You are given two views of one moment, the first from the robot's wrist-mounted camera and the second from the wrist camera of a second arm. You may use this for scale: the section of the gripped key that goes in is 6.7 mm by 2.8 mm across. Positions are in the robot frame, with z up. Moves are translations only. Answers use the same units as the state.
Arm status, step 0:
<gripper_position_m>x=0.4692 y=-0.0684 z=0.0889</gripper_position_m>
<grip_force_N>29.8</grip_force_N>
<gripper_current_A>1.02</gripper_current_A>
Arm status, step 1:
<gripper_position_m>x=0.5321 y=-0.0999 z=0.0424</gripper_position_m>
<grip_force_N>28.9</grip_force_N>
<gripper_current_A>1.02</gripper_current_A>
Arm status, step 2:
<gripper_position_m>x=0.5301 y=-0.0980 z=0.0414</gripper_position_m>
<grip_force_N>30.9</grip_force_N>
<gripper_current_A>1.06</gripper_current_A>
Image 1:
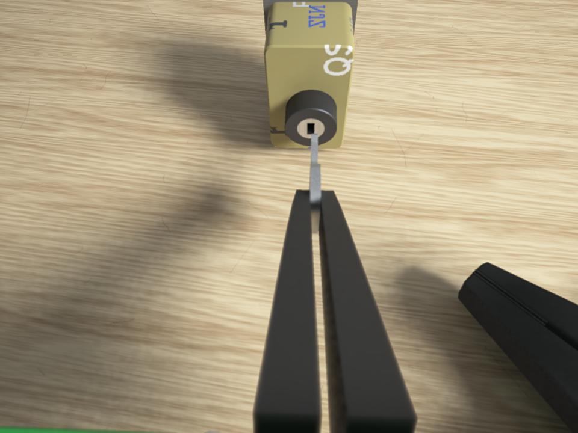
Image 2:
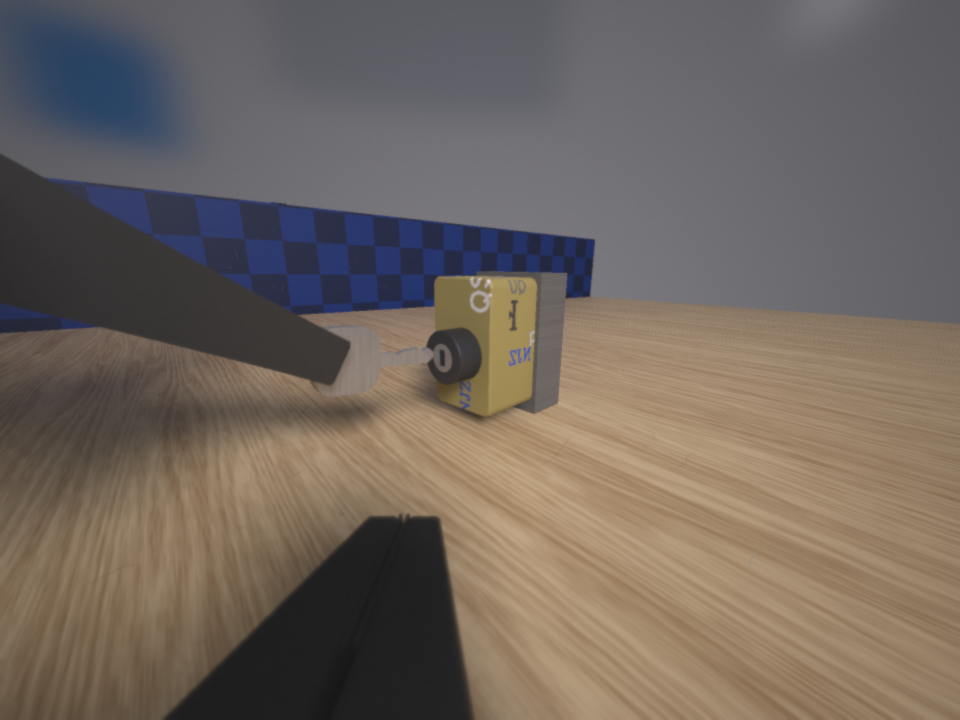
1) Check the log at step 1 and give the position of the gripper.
x=0.5321 y=-0.0999 z=0.0424

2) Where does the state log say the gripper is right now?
x=0.5301 y=-0.0980 z=0.0414

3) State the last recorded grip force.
30.9 N

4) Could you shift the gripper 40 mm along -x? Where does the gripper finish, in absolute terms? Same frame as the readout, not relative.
x=0.4901 y=-0.0980 z=0.0414
